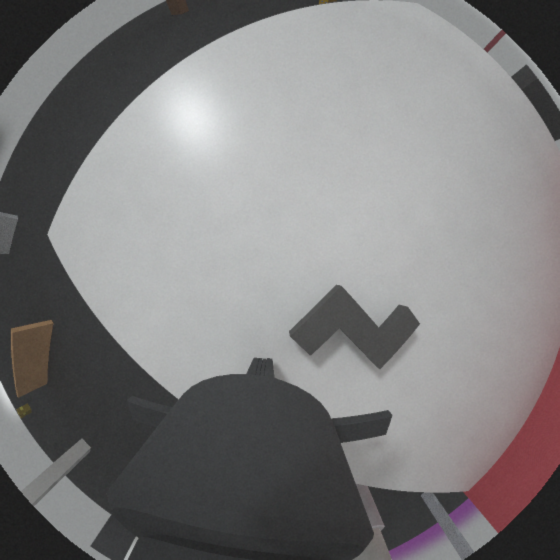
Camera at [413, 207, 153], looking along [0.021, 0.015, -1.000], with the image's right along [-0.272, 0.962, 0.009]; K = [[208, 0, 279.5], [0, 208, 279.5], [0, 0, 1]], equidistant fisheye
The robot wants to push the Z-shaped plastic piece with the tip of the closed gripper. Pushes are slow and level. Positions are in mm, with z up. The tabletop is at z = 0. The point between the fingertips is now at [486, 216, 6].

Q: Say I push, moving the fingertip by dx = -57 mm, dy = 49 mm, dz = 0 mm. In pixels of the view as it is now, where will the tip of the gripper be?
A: [346, 315]

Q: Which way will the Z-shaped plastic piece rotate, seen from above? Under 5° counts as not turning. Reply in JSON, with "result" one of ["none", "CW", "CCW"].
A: {"result": "CW"}

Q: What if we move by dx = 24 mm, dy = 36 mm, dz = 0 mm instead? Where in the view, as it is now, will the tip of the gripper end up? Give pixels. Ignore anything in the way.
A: [298, 403]

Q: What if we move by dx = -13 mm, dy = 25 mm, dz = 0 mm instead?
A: [299, 362]
